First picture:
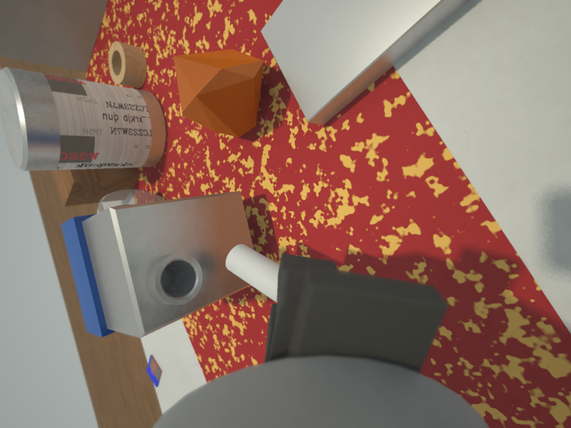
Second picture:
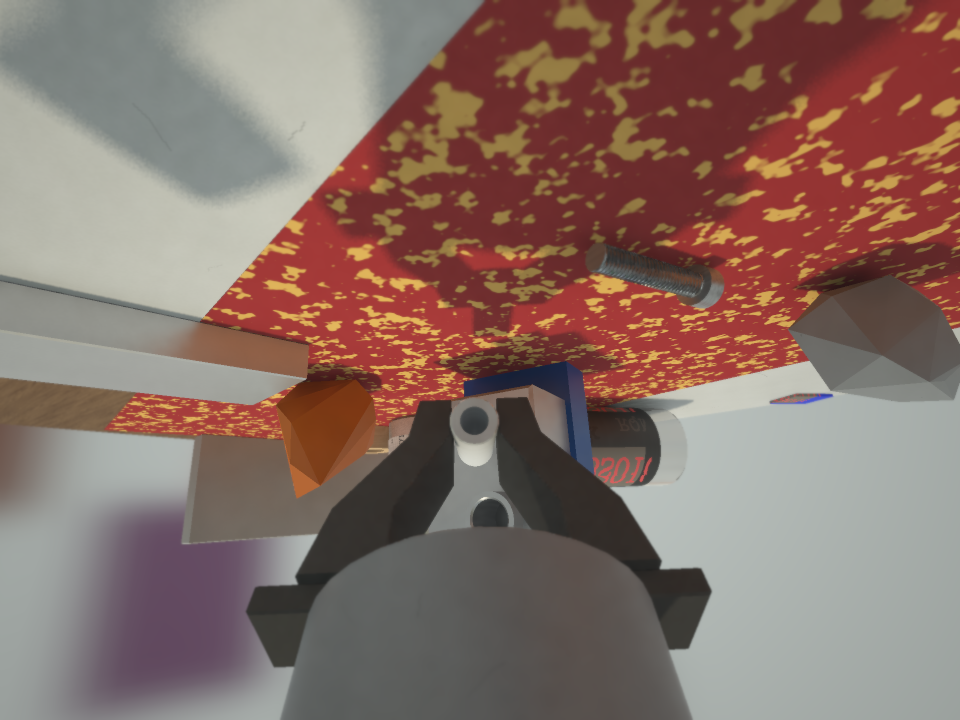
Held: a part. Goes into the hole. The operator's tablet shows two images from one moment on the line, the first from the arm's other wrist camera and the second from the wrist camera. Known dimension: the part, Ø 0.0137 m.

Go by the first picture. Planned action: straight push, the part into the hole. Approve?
No. Swing the part's rear end 29° toward the top of the picture and 8° nearer to the camera, pivoting on its tip. Move the part 7 mm toward the bottom of the picture and 26 mm nearer to the camera. Then guide it straight in.

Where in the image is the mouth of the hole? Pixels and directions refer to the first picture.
(180, 278)

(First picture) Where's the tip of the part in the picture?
(237, 257)

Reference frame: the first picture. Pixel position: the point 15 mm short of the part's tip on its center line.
(259, 271)

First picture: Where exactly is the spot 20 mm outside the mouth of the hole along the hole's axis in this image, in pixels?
(207, 277)

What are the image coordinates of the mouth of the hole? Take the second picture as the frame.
(488, 519)

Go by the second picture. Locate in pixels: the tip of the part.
(475, 448)

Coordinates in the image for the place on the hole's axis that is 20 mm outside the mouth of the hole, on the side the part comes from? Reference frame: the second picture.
(461, 522)

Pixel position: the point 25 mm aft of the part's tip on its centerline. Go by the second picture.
(474, 437)

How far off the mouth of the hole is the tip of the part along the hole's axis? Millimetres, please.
6 mm

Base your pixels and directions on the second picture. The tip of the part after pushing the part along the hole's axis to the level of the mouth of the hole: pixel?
(482, 449)

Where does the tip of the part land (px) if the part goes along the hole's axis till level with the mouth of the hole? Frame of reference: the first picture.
(229, 258)

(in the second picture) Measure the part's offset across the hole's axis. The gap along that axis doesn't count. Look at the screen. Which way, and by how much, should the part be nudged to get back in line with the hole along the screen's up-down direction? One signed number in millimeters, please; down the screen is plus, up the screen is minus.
+26 mm

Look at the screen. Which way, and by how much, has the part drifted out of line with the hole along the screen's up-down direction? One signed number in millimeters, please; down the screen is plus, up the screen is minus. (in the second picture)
-26 mm
